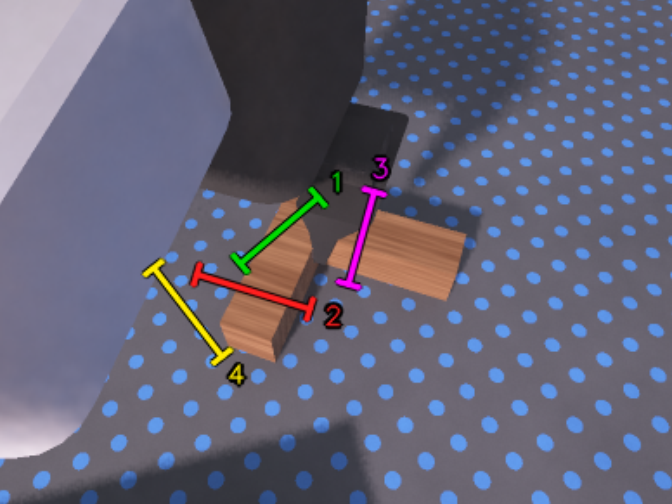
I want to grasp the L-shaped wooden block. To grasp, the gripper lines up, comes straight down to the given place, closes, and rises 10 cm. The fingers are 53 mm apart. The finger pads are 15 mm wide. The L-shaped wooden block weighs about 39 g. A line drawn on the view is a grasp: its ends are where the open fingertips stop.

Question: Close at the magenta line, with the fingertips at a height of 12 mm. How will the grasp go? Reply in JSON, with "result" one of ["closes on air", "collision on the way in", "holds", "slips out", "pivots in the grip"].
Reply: {"result": "holds"}
